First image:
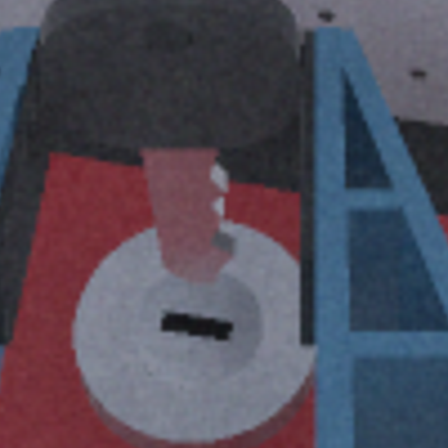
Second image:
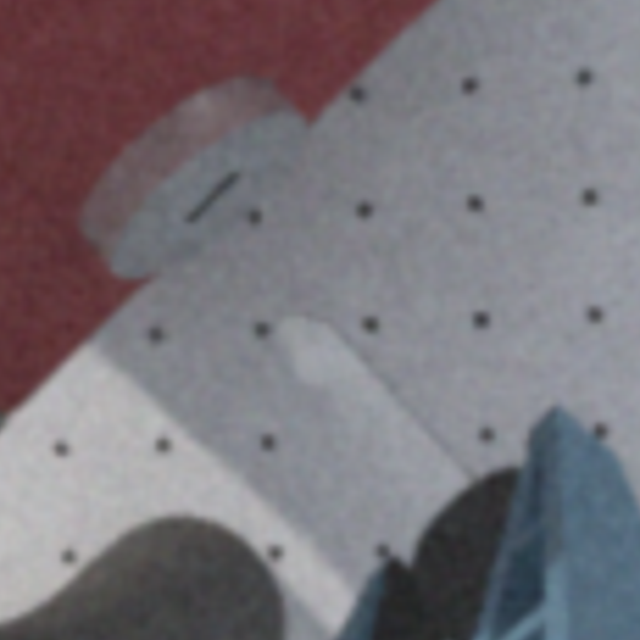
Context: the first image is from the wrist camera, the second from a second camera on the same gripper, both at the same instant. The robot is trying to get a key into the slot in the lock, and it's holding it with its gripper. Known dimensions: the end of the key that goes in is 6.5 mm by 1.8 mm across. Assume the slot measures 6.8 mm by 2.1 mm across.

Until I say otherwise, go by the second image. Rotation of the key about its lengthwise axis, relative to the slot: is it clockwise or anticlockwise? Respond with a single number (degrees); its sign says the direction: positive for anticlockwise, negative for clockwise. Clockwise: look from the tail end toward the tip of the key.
11

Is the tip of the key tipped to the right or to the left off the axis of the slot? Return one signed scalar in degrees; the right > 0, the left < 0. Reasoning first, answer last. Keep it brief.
Tip at [287, 321]
20 mm back along its center line: [429, 477]
If it were straight, that would be at [425, 481]
The difference has a component of 5.2 px to the right
At about 10.7 px/mm, that's 5.2 / 10.7 = 0.5 mm
Its tail end leans asin(0.5 / 20) = 1° that way, so its tip points to the left
Final answer: -1

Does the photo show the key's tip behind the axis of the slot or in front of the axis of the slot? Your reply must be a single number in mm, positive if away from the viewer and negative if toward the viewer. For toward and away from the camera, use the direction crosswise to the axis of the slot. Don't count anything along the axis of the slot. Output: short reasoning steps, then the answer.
The second image: tip at [287, 321], slot at [212, 197]
The first image: tip at [204, 275], slot at [196, 326]
Let g be the gap along the axis, d the offset away from the second image's camera, and s the offset to the right in the second image
s ≈ -2.2 mm
In the second image it looks 13.0 mm out along the axis: 0.95 g + 0.32 d = 13.0
In the first image it looks 4.2 mm out along the axis: 0.44 g + 0.74 d + 0.5 s = 4.2
Solving: g = 14.1 mm, d = -1.2 mm
Final answer: -1.2
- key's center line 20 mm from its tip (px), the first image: [185, 155]
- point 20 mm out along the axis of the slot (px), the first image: [184, 221]
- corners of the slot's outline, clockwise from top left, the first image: [164, 310], [234, 322], [229, 342], [159, 330]
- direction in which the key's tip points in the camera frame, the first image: [0.03, 0.59, 0.80]
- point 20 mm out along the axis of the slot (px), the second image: [348, 354]
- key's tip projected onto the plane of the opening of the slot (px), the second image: [191, 209]
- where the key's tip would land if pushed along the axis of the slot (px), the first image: [212, 346]

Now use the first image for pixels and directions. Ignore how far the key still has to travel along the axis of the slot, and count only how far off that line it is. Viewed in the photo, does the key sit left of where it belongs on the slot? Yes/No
No
